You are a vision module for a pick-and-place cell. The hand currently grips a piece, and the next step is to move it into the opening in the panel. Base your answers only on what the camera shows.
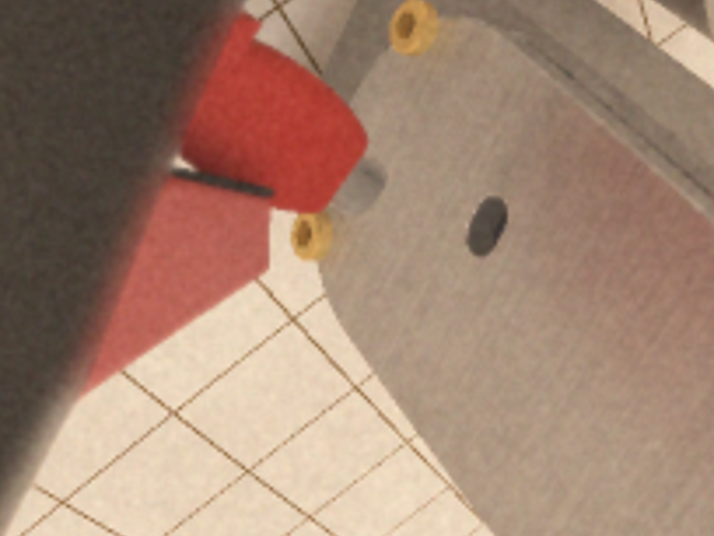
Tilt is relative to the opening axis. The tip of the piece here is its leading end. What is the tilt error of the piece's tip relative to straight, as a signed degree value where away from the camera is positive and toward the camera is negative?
+13°

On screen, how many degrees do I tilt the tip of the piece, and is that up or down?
15°, up

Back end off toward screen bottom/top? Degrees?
Toward screen top, 15°

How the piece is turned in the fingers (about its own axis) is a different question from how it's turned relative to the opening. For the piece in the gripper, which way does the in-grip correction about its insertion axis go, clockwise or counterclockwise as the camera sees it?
counterclockwise

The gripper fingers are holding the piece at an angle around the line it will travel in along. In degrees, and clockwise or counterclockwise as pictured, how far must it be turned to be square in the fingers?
33 degrees, counterclockwise

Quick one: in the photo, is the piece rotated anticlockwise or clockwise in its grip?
It's rotated clockwise in its grip.

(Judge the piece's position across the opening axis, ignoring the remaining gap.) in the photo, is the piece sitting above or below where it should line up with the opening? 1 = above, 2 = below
1

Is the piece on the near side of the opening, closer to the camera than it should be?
No

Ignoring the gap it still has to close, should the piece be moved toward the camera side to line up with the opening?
Yes

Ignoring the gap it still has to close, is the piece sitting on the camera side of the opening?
No
